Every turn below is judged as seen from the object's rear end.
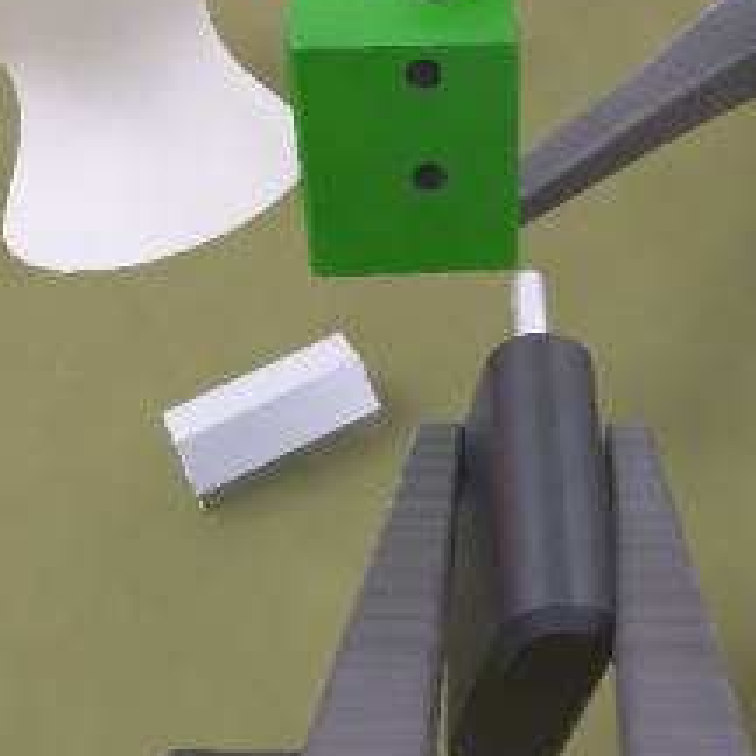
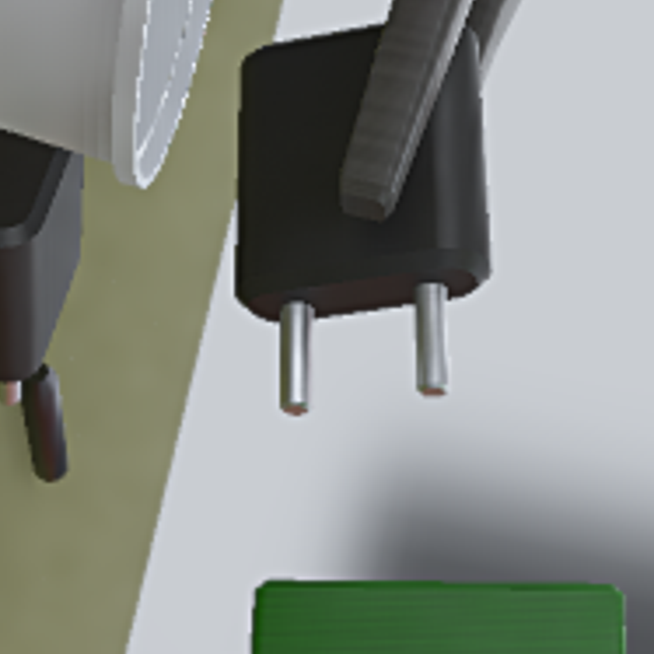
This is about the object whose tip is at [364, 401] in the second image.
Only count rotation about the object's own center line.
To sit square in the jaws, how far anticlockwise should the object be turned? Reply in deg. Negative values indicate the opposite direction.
+14.1
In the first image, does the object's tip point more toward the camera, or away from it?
Away
